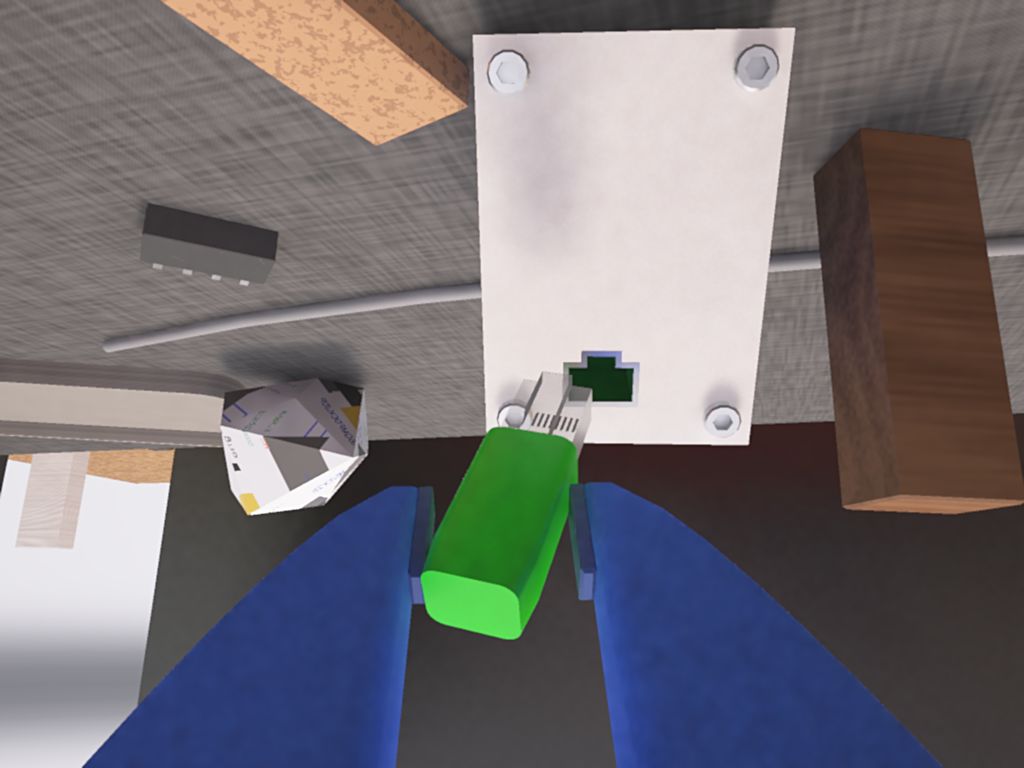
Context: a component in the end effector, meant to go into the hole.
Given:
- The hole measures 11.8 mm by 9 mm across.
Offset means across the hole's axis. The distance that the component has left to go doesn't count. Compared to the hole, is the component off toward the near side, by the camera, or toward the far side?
Toward the near side, 3 mm.

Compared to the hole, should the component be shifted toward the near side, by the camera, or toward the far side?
Toward the far side, 3 mm.

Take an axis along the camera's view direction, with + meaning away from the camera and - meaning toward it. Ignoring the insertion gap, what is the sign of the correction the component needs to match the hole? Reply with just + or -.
+

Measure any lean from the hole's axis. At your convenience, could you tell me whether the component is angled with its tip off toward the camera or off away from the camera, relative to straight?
Toward

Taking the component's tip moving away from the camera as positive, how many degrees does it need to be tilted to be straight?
14.1°

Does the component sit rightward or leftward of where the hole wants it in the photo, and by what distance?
Leftward, 8 mm

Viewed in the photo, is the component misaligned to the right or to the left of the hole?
Left

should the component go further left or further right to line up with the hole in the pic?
further right

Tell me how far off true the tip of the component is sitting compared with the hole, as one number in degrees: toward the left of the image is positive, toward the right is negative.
-15.0°

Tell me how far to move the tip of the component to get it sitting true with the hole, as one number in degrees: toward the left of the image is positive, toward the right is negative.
15.0°

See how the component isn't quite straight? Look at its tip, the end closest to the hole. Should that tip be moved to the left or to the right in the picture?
Left
